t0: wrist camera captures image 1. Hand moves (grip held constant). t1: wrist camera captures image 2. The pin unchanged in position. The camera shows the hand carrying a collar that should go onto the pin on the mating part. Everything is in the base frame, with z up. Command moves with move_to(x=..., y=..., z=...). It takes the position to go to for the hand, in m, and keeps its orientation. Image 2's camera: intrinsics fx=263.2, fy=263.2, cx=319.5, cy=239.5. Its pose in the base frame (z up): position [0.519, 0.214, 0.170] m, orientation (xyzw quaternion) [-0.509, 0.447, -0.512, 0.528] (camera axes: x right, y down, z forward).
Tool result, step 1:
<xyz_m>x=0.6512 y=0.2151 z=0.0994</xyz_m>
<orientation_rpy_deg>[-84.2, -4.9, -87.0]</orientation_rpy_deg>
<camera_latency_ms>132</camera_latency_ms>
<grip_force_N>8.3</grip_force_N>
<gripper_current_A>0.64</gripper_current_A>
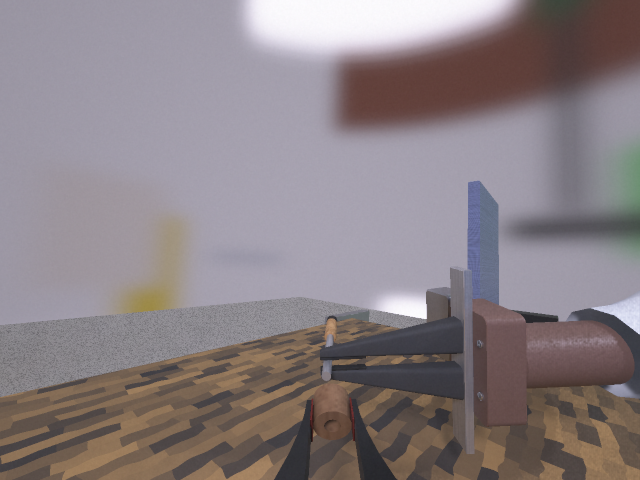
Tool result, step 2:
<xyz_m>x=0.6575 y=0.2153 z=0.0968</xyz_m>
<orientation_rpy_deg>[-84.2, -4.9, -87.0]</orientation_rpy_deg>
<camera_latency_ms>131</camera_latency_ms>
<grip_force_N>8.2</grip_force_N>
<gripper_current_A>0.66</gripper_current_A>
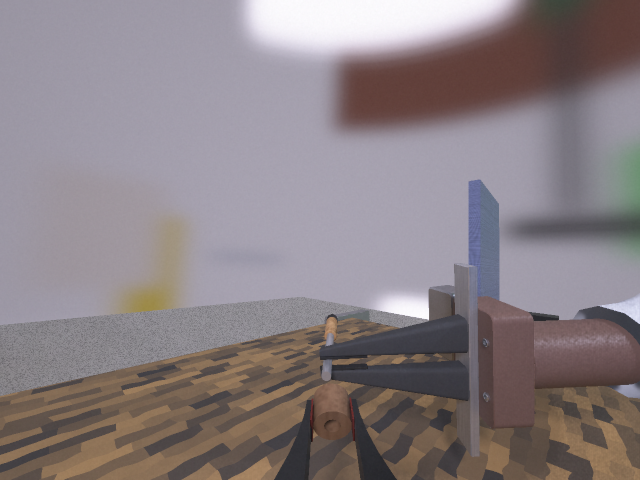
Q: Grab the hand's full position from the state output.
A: x=0.6575 y=0.2153 z=0.0968
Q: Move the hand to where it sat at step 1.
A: move_to(x=0.6512, y=0.2151, z=0.0994)
